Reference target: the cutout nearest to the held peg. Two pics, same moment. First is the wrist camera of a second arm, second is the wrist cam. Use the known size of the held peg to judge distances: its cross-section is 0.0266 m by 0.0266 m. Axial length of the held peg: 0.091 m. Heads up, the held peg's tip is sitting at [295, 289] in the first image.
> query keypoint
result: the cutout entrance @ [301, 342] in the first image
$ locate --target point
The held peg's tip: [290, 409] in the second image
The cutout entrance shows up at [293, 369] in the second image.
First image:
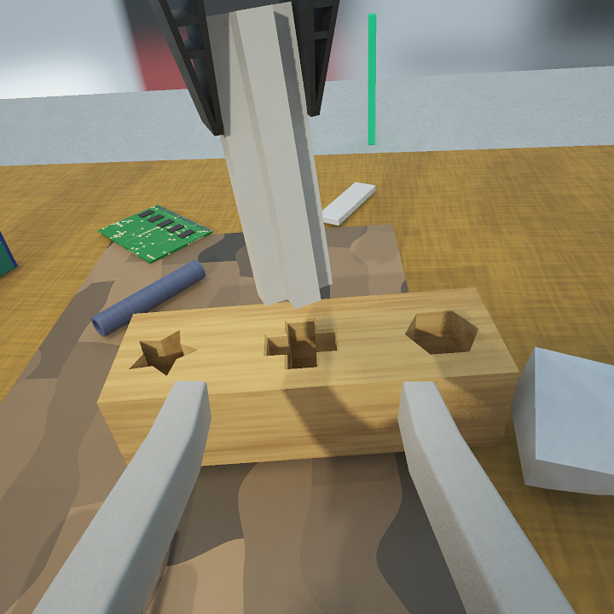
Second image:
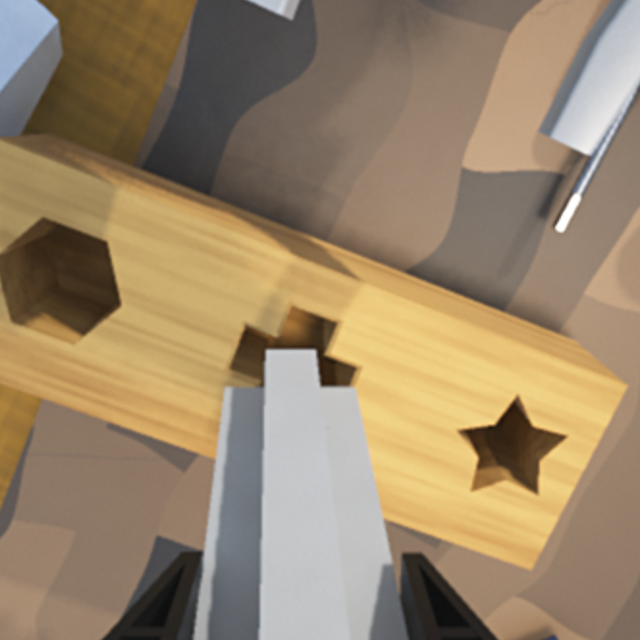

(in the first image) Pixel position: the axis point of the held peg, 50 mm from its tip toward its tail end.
[269, 155]

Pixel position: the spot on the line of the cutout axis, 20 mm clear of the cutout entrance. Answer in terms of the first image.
[296, 302]

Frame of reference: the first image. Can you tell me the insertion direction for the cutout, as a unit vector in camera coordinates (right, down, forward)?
[0.07, 0.79, 0.60]

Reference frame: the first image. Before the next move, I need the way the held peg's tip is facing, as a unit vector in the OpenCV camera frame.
[0.15, 0.84, 0.52]

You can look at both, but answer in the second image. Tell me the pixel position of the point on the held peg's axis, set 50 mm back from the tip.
[296, 553]

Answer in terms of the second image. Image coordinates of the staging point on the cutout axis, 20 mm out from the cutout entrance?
[291, 396]

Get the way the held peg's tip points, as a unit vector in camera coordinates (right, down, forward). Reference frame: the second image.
[-0.06, -0.41, 0.91]

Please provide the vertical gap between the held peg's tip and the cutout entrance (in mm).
25.5 mm

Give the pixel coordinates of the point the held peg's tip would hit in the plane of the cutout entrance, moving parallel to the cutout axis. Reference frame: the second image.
[292, 373]

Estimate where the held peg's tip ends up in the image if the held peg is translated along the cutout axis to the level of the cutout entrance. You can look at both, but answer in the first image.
[300, 340]

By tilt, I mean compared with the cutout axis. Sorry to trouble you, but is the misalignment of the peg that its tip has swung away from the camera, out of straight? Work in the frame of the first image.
No

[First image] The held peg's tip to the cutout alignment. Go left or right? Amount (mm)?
Right, 0.1 mm

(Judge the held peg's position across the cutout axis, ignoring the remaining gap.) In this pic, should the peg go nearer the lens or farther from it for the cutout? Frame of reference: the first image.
Nearer

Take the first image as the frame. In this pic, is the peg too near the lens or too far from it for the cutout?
Too far

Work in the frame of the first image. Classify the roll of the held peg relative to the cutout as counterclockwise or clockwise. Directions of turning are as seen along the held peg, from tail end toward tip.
Counterclockwise

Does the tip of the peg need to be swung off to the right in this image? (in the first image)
No.
